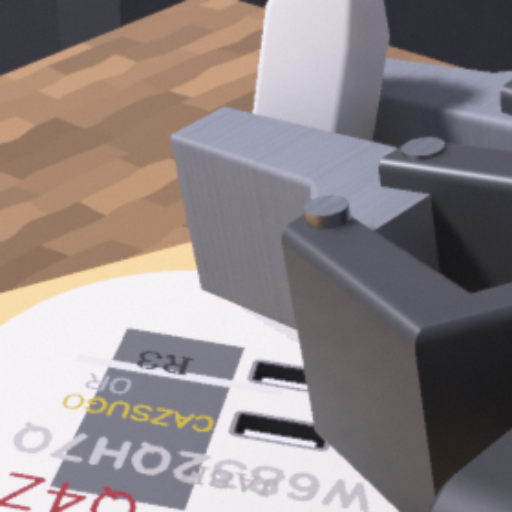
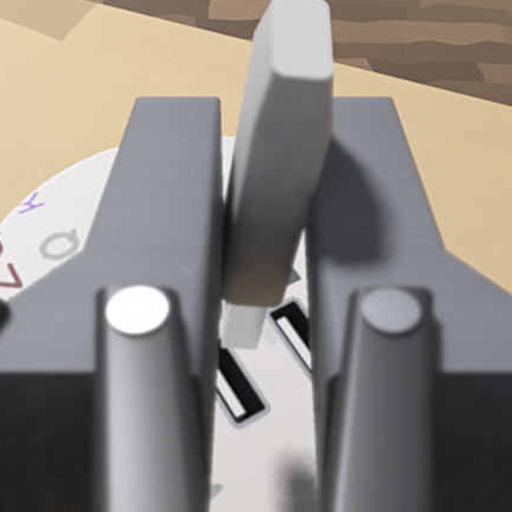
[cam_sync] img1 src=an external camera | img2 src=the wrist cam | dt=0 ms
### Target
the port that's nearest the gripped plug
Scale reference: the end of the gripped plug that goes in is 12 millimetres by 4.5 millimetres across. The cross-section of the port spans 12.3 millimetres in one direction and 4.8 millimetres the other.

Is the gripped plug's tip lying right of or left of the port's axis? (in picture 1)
Left

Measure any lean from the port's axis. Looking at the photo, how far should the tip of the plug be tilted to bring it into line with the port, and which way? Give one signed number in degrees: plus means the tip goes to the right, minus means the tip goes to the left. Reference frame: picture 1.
2.1°

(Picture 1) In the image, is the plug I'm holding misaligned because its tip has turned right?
No

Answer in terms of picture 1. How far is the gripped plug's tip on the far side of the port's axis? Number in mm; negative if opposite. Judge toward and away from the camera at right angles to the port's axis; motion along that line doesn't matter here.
0.5

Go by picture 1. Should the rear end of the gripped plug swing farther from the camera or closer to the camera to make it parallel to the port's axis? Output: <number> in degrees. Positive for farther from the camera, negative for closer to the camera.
1.2

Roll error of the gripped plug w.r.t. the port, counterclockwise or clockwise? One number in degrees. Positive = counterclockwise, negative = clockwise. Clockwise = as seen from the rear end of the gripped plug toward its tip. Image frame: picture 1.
-32.7

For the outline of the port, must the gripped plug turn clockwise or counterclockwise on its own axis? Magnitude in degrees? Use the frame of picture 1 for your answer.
Counterclockwise, 32.7 degrees
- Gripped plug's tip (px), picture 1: (284, 323)
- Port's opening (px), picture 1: (281, 430)
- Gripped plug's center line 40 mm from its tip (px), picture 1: (324, 40)
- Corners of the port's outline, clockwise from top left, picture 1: (239, 412), (329, 428), (323, 448), (232, 433)
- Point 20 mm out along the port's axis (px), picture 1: (294, 304)
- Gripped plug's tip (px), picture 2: (240, 306)
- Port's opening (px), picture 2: (228, 379)
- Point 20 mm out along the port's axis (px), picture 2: (245, 299)
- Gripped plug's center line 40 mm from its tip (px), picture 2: (287, 96)
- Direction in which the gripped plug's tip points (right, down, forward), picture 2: [-0.13, 0.70, 0.70]
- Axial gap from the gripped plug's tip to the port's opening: 16.7 mm
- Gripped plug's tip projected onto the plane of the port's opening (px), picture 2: (226, 372)
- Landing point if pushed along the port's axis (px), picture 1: (273, 427)
